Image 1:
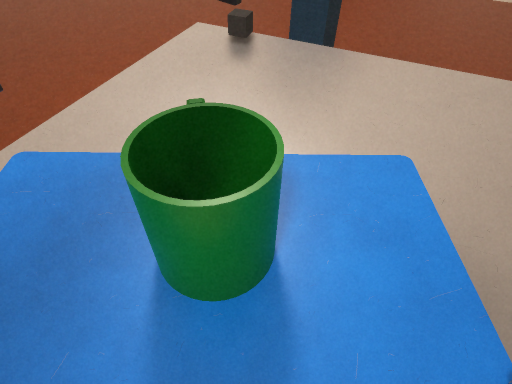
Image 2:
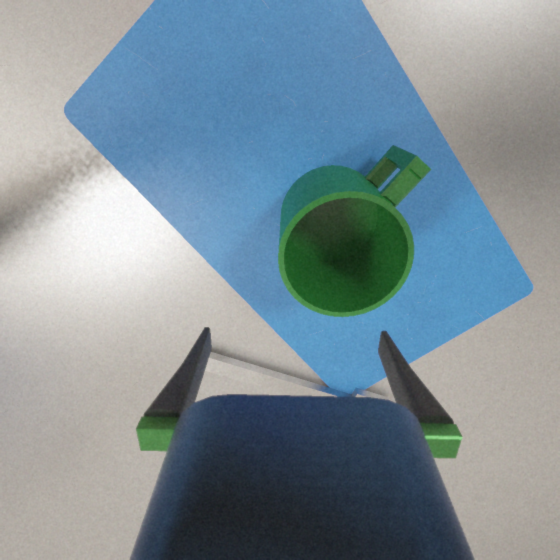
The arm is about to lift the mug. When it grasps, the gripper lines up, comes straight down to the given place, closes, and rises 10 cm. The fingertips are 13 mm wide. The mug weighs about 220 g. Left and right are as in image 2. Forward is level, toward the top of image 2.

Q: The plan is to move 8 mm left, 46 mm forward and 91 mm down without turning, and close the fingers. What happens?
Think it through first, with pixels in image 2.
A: Open fingertips: (218, 189) and (341, 191)
Their height above the table: 61 mm
Way in: a finger hits the mug at (351, 193).
Answer: A finger hits the mug on the way in.

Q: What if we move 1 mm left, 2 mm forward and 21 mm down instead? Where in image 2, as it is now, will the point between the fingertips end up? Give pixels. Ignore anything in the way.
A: (293, 310)

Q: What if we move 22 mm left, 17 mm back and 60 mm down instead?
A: (256, 305)

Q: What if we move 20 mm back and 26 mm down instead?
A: (293, 342)
